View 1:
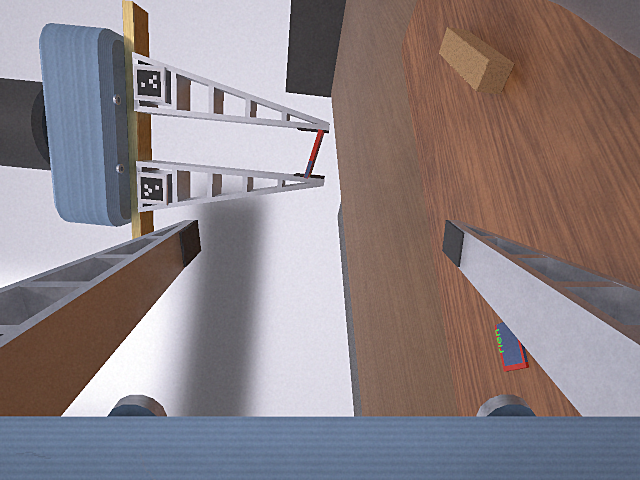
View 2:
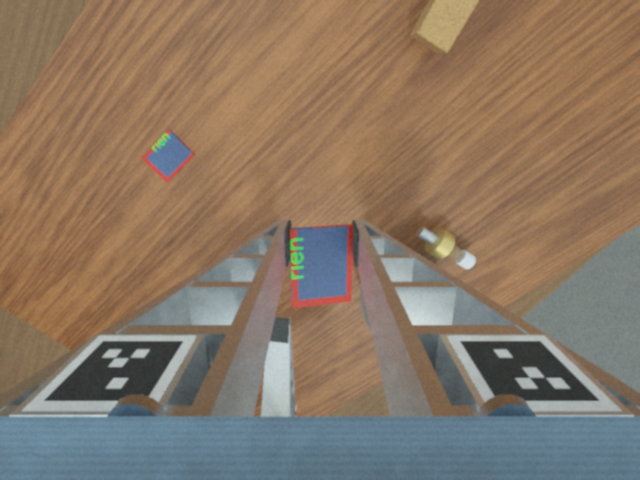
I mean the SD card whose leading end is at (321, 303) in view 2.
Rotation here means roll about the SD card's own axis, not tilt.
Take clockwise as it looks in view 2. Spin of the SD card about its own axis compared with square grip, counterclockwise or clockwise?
Counterclockwise
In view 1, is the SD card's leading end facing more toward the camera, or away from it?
Toward
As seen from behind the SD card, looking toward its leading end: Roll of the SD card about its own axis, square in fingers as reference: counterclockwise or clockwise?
Counterclockwise
